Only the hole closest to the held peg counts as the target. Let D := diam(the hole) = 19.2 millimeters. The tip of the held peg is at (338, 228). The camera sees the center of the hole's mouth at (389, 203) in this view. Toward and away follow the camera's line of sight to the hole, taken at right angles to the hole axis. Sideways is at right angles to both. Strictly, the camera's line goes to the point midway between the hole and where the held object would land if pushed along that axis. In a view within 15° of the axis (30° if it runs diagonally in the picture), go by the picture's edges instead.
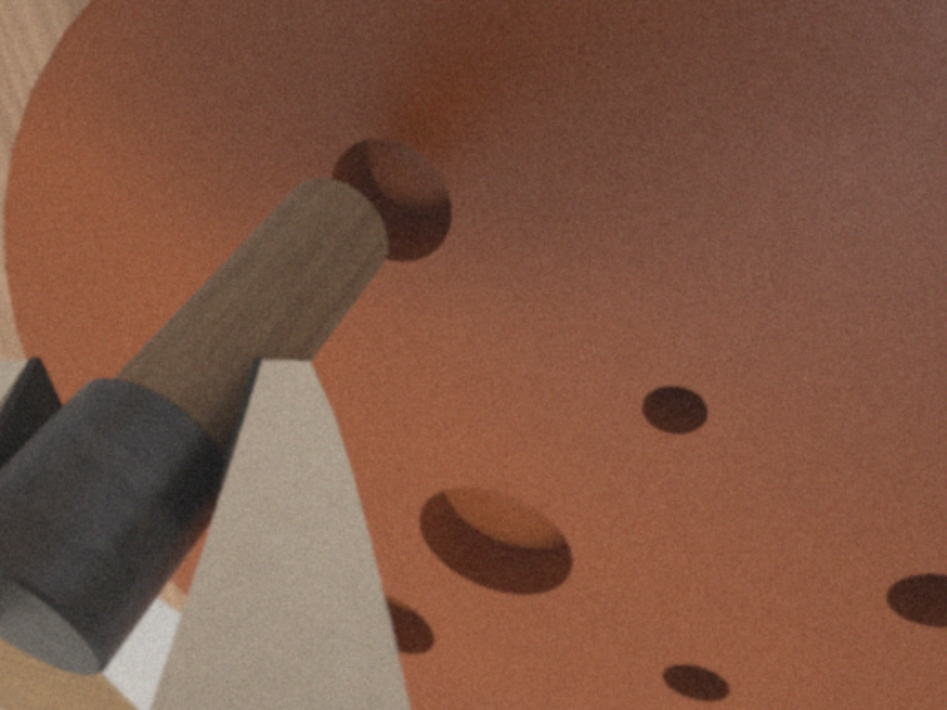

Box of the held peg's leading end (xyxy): [295, 181, 383, 270]
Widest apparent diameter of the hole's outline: 134 px
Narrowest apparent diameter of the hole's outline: 108 px
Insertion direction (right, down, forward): [0.40, -0.69, 0.61]
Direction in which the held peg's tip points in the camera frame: [0.41, -0.70, 0.59]
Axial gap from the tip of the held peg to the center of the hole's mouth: 14 mm
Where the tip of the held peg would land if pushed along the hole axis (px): (381, 178)
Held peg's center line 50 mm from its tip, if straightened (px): (109, 496)
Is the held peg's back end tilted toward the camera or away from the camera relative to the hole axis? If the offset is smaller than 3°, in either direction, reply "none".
none
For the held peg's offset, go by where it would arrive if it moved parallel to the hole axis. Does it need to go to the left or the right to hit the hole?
right
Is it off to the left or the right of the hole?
left
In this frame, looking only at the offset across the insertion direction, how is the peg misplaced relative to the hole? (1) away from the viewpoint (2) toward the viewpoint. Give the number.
2
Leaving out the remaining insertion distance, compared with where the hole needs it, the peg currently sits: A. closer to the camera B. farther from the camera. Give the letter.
A
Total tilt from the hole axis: 1°
